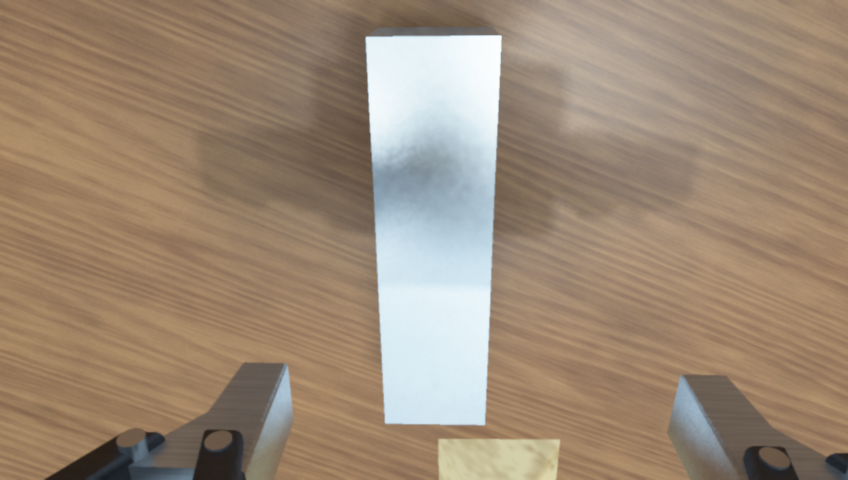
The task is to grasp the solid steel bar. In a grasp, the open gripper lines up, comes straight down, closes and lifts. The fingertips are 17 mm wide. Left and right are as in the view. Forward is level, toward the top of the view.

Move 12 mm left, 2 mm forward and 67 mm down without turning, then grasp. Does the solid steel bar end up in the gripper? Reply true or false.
true
